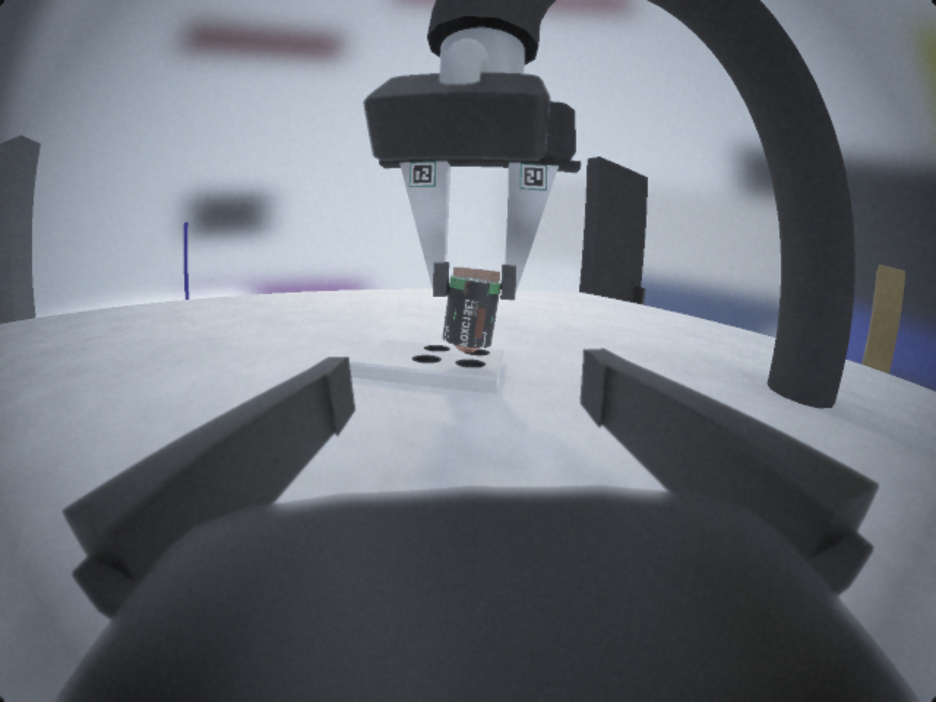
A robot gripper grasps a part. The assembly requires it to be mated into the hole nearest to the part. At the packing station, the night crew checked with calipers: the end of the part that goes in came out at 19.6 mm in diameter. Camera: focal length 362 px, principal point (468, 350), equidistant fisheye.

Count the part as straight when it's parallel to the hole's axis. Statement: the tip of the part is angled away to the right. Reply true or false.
false

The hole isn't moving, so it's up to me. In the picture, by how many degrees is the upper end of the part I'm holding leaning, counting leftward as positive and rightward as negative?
-5°

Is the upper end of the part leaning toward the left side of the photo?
No

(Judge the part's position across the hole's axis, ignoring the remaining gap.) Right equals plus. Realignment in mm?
4 mm

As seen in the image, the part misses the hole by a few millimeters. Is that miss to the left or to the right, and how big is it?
To the left, 4 mm

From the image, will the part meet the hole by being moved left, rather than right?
No
